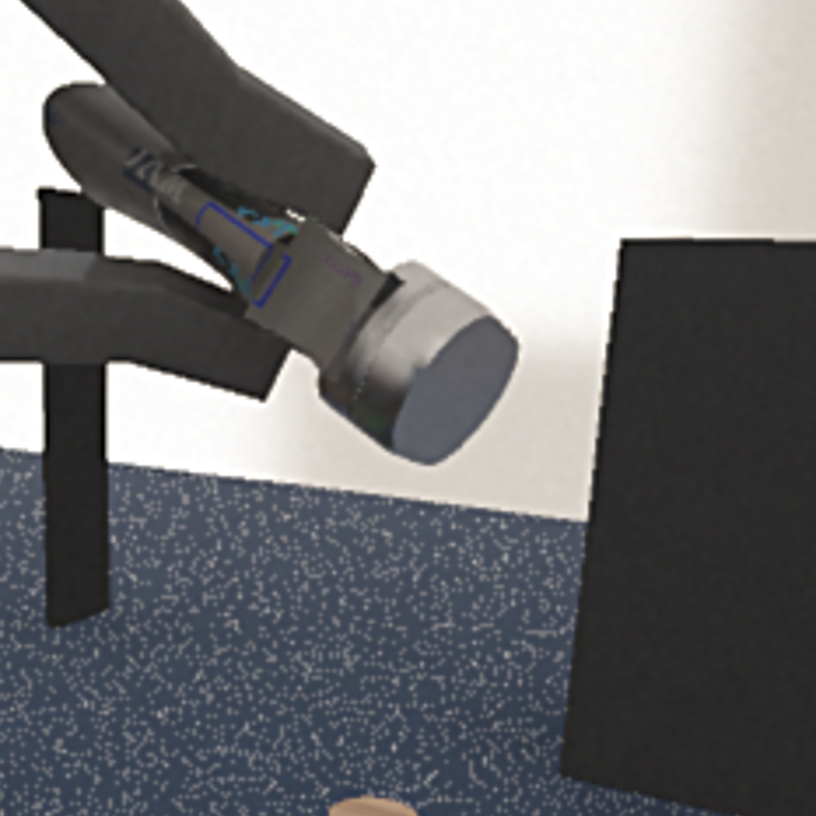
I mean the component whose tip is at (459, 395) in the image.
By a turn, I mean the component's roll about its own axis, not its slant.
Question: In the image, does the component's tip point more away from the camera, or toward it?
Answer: Toward
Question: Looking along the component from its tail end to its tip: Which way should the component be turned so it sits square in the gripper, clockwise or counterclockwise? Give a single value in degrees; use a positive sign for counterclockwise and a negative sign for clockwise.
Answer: -16
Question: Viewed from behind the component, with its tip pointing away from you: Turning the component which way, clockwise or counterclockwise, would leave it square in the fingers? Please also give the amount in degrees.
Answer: Clockwise, 16 degrees
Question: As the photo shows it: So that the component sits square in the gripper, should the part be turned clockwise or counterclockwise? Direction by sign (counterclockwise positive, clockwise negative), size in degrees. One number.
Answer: 16
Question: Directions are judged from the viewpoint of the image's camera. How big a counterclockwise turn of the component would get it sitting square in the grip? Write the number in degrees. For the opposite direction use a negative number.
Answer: 16
